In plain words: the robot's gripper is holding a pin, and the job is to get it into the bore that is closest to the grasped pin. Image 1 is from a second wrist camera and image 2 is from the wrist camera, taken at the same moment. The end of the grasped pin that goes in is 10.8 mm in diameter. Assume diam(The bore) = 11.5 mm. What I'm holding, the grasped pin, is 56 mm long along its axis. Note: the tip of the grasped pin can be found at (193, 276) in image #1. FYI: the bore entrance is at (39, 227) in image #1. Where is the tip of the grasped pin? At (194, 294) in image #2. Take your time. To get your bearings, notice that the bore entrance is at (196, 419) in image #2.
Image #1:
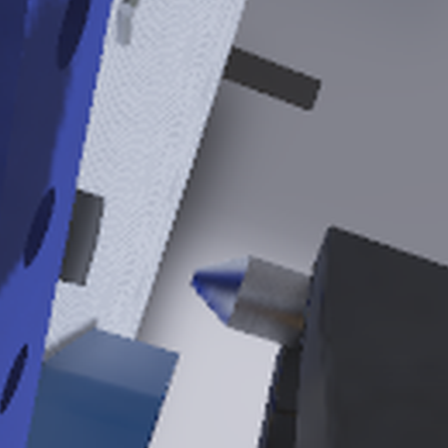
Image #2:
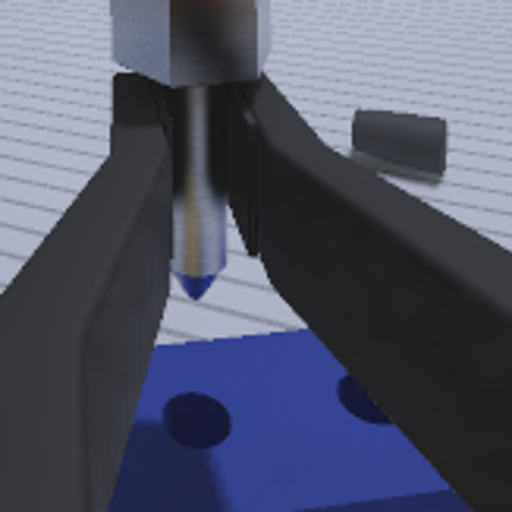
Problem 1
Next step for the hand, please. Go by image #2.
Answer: It's lined up and straight, so slide it straight in.
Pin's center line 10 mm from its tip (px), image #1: (262, 299)
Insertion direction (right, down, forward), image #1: [-0.92, -0.31, -0.25]
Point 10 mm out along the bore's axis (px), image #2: (195, 359)
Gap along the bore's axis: 20.8 mm
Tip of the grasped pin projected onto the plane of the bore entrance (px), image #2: (196, 418)
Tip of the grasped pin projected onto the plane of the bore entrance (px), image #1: (40, 227)
